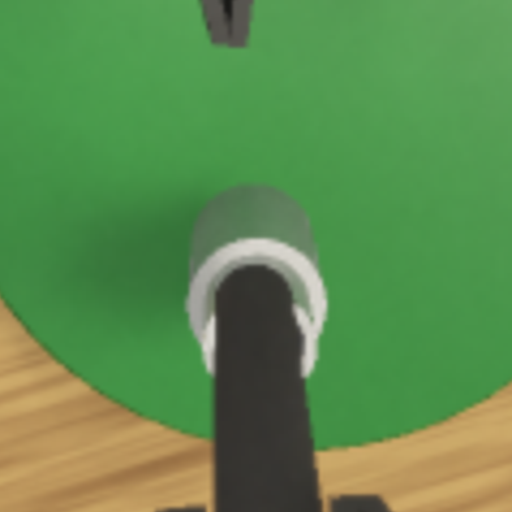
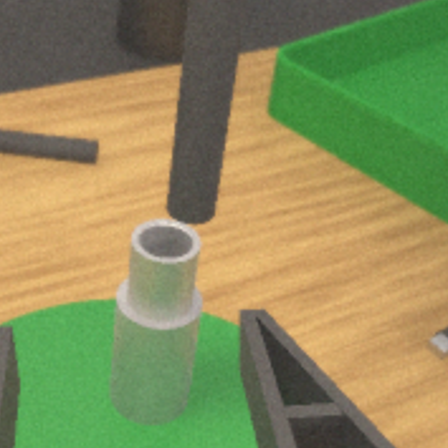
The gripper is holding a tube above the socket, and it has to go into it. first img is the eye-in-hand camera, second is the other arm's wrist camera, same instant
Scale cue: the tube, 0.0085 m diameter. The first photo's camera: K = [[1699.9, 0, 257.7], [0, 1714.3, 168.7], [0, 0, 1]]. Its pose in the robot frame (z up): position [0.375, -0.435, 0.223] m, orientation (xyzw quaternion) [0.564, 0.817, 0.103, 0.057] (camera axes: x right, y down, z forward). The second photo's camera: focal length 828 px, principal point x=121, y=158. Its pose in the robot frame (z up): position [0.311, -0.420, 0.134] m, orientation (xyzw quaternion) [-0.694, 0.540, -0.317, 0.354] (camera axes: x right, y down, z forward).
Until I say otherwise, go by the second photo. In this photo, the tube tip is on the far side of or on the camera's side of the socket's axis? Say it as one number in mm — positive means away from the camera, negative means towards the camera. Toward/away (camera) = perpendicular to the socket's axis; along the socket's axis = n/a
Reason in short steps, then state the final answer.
The second photo: tip at x=190, y=209, socket at x=166, y=240
The first photo: tip at x=253, y=302, socket at x=260, y=346
Let g be the gap along the axis, d the offset away from the second photo's camera, and s the offset to the right in the second photo
s ≈ 3.8 mm
In the second photo it looks 5.7 mm out along the axis: 0.78 g + 0.62 d - 0.01 s = 5.7
In the first photo it looks -4.7 mm out along the axis: 0.33 g + 0.89 d - 0.32 s = -4.7
Solving: g = 14.8 mm, d = -9.4 mm
Answer: -9.4
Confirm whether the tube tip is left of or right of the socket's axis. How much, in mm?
Right, 3.8 mm
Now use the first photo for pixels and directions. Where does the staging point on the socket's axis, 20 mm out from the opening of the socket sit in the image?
x=264, y=410
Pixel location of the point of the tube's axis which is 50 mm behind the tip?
x=267, y=501
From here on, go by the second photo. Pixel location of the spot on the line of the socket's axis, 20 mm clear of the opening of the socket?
x=175, y=153
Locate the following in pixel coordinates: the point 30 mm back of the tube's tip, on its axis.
x=211, y=52
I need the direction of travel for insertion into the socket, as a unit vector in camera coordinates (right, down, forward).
[-0.06, 0.83, 0.55]
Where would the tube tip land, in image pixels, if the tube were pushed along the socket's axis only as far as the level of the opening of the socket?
x=182, y=275
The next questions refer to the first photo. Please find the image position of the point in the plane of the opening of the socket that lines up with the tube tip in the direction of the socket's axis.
x=251, y=262
